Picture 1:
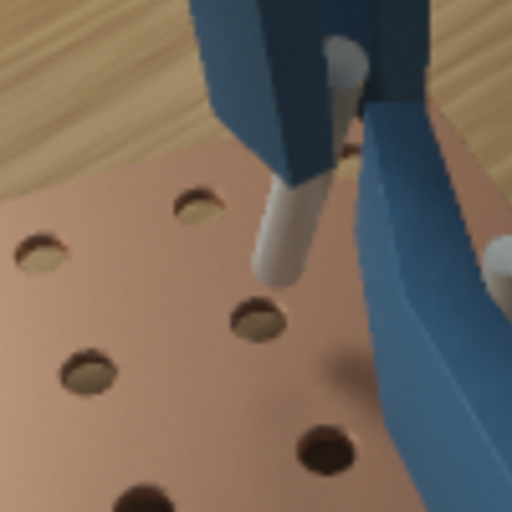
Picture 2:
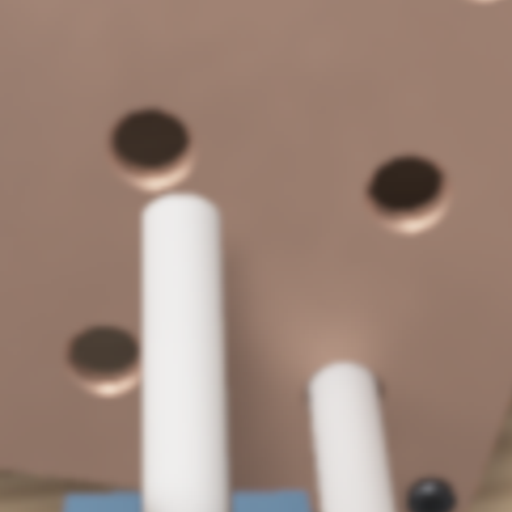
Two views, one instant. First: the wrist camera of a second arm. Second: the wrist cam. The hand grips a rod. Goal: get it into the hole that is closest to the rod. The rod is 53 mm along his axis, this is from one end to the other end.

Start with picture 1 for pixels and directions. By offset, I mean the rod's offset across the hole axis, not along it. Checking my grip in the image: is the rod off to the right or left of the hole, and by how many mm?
Right, 3.3 mm
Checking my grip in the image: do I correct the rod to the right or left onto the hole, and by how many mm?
Left, 3.3 mm
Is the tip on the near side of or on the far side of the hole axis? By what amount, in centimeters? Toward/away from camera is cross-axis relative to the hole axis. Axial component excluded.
far side, 0.02 cm
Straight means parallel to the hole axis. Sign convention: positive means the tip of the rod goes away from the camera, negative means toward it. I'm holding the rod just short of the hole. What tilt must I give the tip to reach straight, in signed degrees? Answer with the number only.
-17
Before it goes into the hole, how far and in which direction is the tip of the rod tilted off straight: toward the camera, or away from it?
17° away from the camera
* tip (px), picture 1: [277, 266]
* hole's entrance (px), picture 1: [259, 319]
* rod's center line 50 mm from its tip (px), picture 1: [332, 78]
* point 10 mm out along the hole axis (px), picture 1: [256, 274]
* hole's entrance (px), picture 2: [151, 148]
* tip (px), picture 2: [181, 220]
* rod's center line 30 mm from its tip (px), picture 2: [186, 480]
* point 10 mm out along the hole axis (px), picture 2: [151, 200]
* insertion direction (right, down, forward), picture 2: [-0.07, -0.65, 0.76]
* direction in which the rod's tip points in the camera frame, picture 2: [-0.05, -0.86, 0.50]
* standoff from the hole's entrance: 1.13 cm
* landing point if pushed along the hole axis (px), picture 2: [179, 160]
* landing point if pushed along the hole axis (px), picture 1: [281, 316]
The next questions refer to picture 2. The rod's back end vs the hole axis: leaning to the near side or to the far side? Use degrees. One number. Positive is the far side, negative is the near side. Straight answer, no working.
19
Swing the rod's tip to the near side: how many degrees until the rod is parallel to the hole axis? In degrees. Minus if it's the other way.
-19
